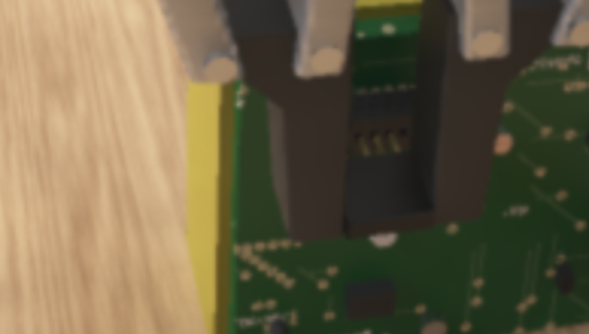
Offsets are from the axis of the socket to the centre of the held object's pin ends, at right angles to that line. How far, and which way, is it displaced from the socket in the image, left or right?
2.3 mm left
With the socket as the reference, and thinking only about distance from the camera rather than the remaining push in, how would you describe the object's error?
Closer to the camera than the target
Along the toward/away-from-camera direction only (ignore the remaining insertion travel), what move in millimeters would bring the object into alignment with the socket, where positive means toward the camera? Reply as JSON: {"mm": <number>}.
{"mm": -1.9}
